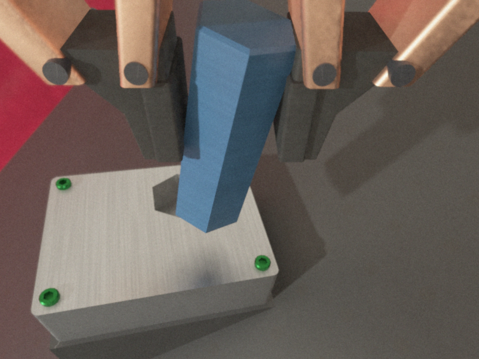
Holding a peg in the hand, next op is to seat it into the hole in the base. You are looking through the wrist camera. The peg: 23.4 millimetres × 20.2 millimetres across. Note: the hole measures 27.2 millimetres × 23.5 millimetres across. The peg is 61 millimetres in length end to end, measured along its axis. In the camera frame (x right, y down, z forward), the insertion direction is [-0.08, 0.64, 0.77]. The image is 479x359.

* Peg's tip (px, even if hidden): x=207, y=205
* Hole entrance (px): x=180, y=195
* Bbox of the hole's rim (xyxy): [152, 174, 209, 218]
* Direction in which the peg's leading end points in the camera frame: [-0.20, 0.60, 0.78]
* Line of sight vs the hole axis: 42.3°
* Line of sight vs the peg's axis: 38.5°

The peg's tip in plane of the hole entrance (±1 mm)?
No
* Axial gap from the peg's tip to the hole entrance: 23.2 mm
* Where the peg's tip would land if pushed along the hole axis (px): x=206, y=244

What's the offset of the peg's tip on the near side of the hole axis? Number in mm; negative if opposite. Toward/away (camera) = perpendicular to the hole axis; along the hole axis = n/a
26.3

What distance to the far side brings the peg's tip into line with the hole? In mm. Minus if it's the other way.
26.3

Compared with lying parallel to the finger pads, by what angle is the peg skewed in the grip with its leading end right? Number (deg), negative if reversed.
-11.0

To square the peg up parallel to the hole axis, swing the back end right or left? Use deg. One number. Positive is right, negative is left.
-6.9

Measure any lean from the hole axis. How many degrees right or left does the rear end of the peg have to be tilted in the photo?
6.9° left.

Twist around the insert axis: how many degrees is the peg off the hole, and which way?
12.3°, clockwise

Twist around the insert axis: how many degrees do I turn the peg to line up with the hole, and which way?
12.3°, counterclockwise

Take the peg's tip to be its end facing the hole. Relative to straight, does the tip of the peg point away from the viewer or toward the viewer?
away

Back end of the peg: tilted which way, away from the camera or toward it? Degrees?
Toward the camera, 3.0°

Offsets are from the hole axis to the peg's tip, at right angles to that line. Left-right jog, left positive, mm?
9.9 mm

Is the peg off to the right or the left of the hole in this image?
The right
